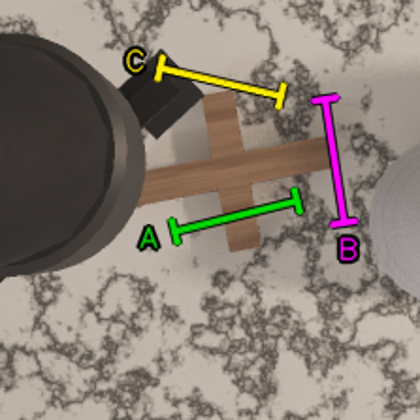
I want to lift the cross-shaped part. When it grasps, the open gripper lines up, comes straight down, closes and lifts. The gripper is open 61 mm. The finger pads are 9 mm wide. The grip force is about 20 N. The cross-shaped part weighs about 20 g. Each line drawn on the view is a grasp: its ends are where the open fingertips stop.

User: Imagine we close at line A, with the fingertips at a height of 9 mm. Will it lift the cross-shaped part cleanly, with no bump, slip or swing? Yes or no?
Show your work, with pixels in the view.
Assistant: Open fingertips: (174, 231) and (297, 200)
Way in: clear.
The fingers overlap it by 4 mm from their tips.
Width at the pads: 15 mm
Once gripped, the pads press on it head-on.
Weight: about 20 g
Center of mass: (231, 171), 22 mm horizontally from the middle of where it's gripped
The pads can hold that.
Answer: Yes
